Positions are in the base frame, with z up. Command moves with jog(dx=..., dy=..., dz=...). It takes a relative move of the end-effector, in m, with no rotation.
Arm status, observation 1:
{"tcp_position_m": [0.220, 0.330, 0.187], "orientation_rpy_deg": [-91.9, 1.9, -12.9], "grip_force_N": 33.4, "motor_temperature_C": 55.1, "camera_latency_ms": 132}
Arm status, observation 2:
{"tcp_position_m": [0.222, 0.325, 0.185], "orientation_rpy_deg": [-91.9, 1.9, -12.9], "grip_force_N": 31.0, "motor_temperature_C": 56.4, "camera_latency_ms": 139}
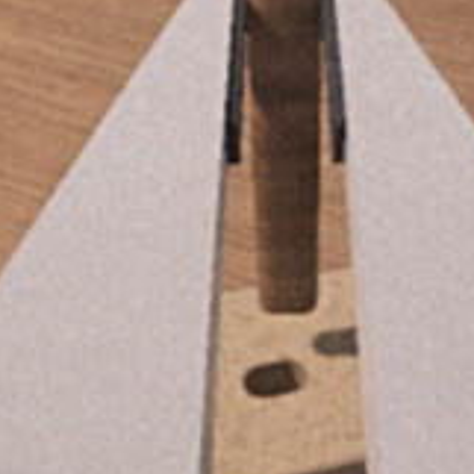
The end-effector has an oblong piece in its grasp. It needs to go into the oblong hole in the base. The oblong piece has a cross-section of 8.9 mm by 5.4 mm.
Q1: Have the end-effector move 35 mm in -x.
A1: jog(dx=-0.035, dy=0.000, dz=0.000)
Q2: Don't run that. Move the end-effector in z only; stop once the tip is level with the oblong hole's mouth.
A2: jog(dx=0.000, dy=0.000, dz=-0.011)
